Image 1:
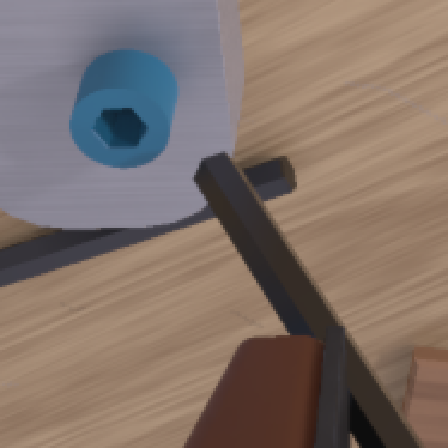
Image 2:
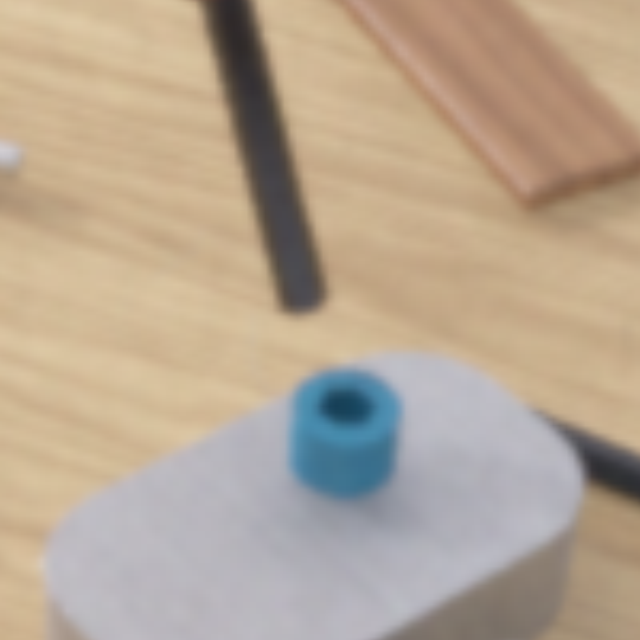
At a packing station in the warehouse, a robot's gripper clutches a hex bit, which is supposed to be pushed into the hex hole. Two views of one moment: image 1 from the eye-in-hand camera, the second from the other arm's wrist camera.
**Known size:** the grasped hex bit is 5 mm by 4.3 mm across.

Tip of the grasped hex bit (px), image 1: [214, 170]
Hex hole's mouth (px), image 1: [119, 128]
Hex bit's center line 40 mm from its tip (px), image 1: [380, 428]
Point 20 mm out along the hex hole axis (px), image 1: [87, 258]
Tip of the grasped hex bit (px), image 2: [305, 308]
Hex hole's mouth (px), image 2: [346, 405]
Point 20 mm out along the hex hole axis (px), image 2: [360, 237]
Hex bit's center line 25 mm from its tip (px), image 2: [239, 52]
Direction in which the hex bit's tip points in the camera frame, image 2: [0.26, 0.85, 0.46]
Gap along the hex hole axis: 3.4 mm
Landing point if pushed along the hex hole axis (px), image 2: [304, 335]
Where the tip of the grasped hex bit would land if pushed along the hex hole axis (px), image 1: [217, 149]
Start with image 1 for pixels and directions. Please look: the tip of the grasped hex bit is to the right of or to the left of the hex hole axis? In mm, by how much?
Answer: Right, 10.4 mm
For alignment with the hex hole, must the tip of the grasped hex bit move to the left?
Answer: Yes
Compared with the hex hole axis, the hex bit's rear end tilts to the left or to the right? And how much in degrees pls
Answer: Right, 26 deg
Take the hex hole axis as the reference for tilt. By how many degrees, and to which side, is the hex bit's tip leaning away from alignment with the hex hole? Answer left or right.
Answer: 26 degrees, left
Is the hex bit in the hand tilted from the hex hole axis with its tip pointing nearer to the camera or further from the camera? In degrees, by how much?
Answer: Further, 7 deg
